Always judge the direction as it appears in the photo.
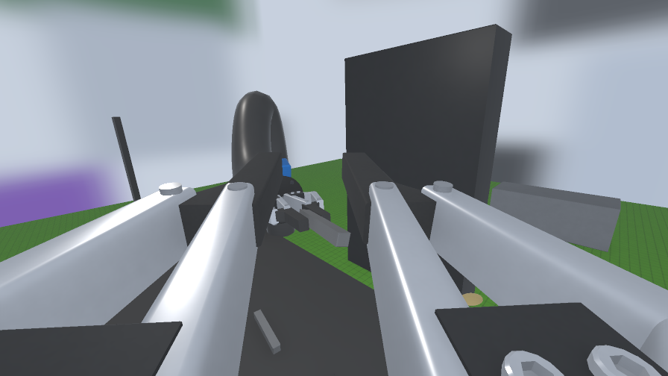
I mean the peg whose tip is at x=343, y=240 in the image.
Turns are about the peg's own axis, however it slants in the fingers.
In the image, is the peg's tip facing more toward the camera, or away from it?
Toward
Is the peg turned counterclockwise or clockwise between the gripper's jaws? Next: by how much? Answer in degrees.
Clockwise, 16°
